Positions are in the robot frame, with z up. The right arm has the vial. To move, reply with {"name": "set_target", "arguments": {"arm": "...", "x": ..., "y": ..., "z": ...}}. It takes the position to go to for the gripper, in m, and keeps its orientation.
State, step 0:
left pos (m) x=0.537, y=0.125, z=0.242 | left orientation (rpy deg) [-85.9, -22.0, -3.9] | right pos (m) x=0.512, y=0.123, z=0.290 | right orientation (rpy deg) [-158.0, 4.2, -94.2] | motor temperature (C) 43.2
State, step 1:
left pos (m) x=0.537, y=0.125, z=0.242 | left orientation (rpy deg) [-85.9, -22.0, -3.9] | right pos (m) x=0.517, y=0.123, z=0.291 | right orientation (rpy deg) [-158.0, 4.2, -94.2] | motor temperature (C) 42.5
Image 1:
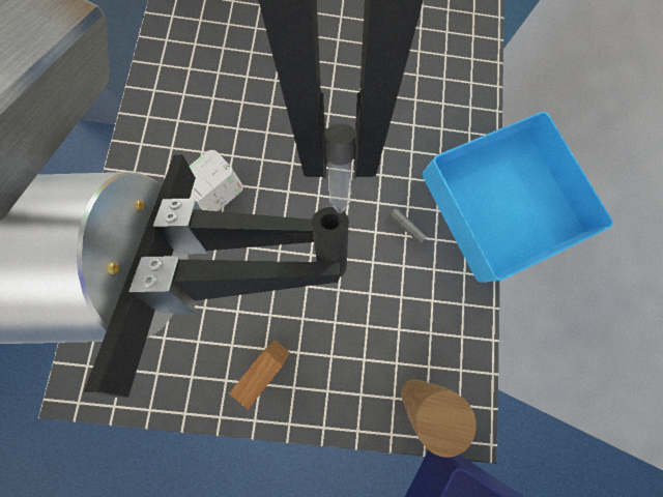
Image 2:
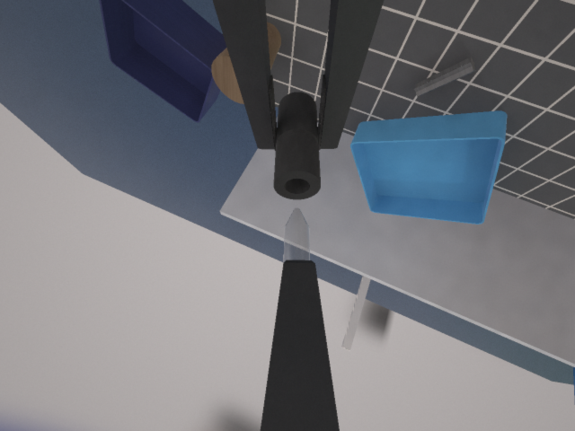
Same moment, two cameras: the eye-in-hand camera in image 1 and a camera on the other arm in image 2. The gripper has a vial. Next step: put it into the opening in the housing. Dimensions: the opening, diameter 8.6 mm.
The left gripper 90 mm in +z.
{"name": "set_target", "arguments": {"arm": "left", "x": 0.537, "y": 0.125, "z": 0.332}}
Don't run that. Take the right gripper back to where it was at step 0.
{"name": "set_target", "arguments": {"arm": "right", "x": 0.512, "y": 0.123, "z": 0.290}}
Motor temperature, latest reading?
42.5 C
